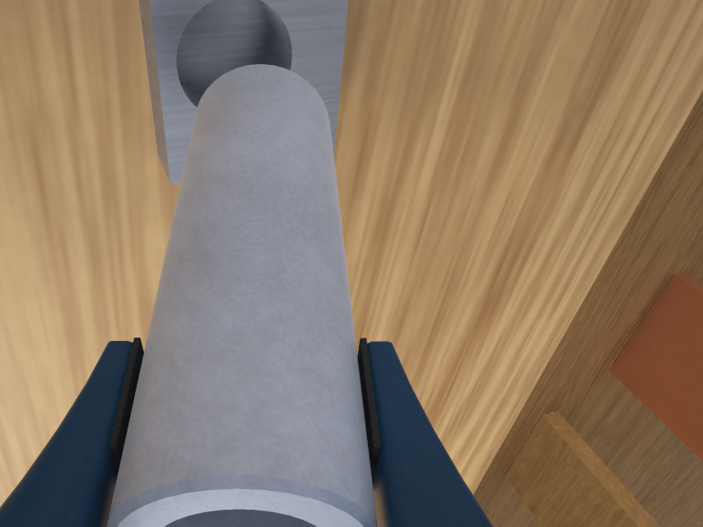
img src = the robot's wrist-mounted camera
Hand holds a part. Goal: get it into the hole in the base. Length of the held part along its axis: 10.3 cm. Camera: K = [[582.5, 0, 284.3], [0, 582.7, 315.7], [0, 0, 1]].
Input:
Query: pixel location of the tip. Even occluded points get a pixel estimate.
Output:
[262, 132]

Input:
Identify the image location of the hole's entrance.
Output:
[236, 61]

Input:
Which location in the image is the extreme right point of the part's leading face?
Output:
[329, 133]

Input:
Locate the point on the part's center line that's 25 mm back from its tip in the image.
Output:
[259, 189]

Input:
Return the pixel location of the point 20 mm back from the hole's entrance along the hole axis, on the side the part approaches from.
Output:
[257, 86]

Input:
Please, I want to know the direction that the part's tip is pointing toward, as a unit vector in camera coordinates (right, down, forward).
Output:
[0.00, -0.72, 0.70]

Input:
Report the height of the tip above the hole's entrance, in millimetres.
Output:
38.6

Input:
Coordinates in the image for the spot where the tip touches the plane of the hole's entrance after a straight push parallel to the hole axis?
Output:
[220, 77]

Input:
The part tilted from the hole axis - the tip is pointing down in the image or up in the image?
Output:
Up

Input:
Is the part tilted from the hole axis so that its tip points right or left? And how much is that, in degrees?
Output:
20° right

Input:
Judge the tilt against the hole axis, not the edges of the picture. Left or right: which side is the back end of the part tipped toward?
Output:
Left

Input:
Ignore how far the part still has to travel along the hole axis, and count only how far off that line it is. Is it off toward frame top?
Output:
No

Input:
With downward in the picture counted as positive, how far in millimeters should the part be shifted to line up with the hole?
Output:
-3.8 mm
